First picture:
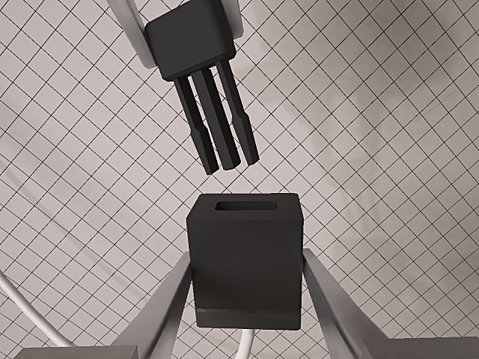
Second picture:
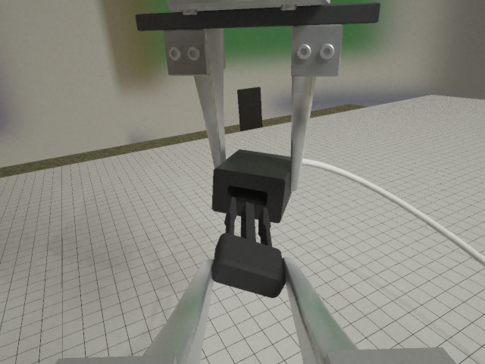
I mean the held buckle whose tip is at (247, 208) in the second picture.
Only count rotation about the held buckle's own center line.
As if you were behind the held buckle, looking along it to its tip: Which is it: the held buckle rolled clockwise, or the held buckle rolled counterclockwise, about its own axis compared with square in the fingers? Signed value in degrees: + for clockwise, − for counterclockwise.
22

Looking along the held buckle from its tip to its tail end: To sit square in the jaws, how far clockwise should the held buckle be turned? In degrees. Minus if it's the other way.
22

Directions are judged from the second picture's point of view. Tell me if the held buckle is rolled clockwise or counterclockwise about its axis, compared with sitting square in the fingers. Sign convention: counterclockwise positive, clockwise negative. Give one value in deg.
-22

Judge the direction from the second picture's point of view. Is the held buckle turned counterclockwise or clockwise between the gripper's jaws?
clockwise
